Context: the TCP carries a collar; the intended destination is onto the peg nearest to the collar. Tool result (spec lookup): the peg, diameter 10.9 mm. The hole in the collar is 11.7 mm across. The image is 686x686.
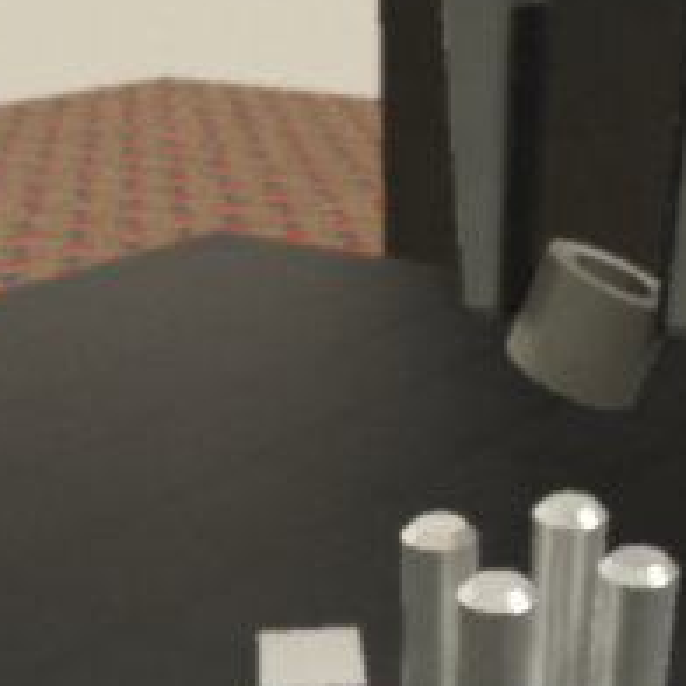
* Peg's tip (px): (571,501)
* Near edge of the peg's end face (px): (570,511)
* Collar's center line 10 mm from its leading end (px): (601,304)
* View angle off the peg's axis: 68.2°
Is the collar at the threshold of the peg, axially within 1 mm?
No
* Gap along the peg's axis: 19.8 mm
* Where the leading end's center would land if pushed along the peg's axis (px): (561,513)
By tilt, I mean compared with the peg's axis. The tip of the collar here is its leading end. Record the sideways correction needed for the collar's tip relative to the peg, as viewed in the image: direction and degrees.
Right, 21.8°
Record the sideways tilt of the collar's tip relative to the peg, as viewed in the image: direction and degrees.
Left, 21.8°
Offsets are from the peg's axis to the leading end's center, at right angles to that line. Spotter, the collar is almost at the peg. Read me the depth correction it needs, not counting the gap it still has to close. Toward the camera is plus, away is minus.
-4.6 mm
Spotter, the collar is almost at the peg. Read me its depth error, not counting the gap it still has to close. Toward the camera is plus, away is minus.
+4.6 mm
